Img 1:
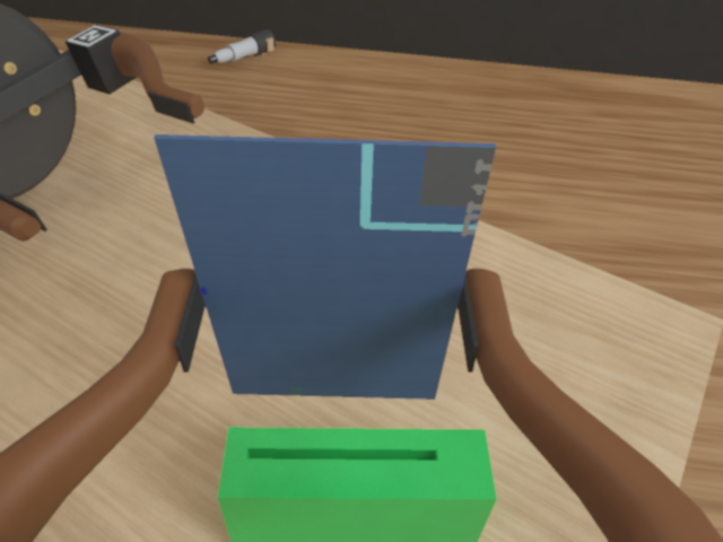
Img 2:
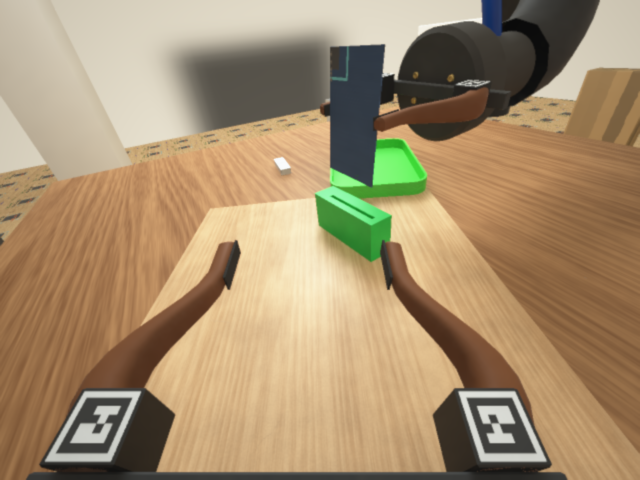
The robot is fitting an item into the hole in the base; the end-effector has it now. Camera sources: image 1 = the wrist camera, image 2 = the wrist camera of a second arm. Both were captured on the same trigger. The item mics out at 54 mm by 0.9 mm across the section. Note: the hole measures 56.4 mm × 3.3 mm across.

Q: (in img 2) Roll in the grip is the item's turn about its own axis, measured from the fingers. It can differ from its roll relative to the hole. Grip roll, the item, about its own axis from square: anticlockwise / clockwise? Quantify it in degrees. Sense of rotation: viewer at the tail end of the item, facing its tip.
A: clockwise, 1.1°

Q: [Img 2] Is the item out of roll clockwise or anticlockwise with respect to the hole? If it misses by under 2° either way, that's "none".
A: none

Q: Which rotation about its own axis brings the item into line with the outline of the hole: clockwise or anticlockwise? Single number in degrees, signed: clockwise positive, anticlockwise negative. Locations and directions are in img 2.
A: -1.5

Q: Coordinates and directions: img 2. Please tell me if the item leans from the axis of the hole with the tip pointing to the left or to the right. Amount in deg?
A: left, 4.8°

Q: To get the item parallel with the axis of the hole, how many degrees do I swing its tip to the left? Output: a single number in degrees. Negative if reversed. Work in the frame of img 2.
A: -4.8

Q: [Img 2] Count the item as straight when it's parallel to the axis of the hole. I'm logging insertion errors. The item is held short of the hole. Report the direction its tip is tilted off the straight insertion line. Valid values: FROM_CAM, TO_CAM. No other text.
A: TO_CAM

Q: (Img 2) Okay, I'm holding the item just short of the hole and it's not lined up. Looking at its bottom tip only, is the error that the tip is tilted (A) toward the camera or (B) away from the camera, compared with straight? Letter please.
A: A

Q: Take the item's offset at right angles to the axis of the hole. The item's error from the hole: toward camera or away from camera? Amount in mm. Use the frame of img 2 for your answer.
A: Toward camera, 3.3 mm.

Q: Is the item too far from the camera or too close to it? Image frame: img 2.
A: Too close to the camera, by 3.3 mm.
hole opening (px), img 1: [342, 453]
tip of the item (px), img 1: [334, 395]
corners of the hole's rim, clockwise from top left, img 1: [247, 447], [436, 449], [437, 459], [246, 457]
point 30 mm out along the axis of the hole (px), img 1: [343, 398]
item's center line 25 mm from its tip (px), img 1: [332, 345]
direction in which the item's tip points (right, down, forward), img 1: [-0.02, 0.63, 0.78]
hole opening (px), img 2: [350, 206]
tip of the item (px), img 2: [349, 177]
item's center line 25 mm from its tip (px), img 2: [350, 144]
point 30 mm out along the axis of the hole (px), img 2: [349, 172]
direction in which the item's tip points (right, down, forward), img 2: [0.01, 0.84, 0.55]
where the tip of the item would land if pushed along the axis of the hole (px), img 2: [350, 207]
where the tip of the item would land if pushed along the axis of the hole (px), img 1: [333, 447]
